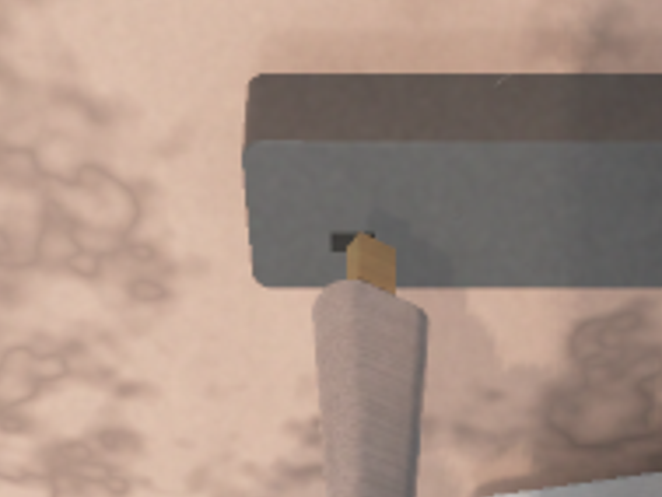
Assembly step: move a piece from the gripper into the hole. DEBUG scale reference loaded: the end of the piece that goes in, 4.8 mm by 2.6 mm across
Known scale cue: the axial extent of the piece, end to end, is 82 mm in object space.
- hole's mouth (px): (353, 242)
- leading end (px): (371, 247)
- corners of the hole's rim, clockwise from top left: (331, 232), (374, 232), (374, 251), (331, 251)
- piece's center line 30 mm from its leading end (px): (371, 445)
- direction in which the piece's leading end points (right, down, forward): [0.00, -0.81, 0.59]
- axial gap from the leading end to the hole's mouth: 13 mm
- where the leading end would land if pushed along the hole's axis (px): (371, 171)
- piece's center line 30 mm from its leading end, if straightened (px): (370, 452)

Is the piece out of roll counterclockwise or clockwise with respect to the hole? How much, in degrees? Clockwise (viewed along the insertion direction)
Can't tell exactly from this view: probably between 35° clockwise and 6° clockwise. A closer look or another angle would help.

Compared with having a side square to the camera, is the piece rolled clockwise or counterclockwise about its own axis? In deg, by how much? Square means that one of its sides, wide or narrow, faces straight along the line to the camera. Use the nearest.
Hard to tell from this view: somewhere between 52° clockwise and 23° clockwise. I'd look again from closer, or from another side.

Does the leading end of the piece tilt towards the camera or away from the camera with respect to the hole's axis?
away

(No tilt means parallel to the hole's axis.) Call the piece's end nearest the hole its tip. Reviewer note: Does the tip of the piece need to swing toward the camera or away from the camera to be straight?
The tip needs to swing 2° toward the camera.

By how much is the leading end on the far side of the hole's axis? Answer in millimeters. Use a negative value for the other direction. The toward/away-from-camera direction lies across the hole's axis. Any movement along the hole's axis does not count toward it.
-11

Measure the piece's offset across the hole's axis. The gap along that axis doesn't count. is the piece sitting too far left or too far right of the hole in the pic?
too far right

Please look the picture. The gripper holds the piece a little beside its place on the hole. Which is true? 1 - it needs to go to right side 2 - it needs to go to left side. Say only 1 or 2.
2
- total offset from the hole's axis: 11 mm
